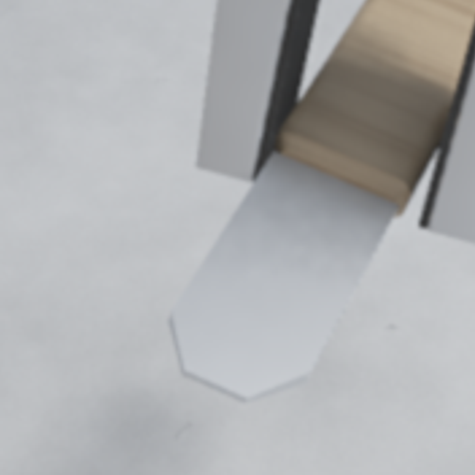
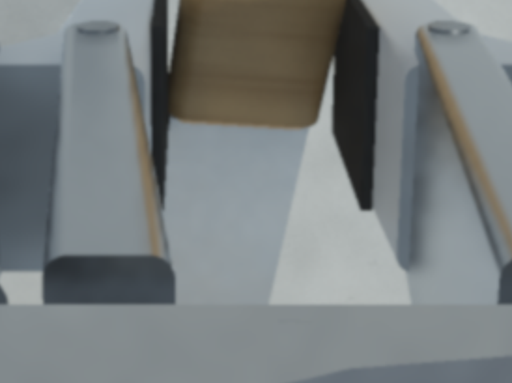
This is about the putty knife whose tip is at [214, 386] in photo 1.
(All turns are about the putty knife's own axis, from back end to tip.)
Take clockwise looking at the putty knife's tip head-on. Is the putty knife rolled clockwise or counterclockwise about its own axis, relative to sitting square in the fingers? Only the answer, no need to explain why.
clockwise
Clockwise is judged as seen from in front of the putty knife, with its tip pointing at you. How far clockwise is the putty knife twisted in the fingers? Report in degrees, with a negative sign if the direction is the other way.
4
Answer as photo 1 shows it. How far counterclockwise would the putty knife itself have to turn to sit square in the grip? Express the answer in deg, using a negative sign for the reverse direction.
4
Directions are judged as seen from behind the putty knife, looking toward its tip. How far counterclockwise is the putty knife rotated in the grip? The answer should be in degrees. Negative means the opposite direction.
4
